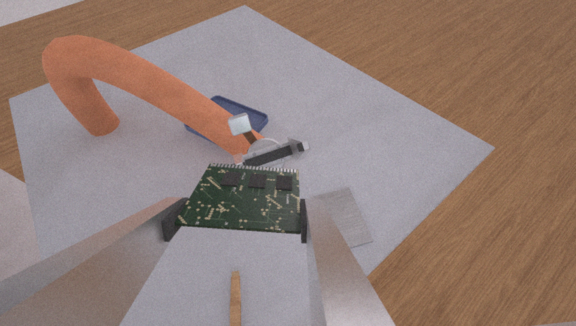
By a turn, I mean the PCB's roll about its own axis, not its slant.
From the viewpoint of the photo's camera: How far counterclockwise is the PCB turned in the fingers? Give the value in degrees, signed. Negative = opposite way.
-4
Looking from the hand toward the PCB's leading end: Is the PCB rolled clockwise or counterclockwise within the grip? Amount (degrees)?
Clockwise, 4 degrees
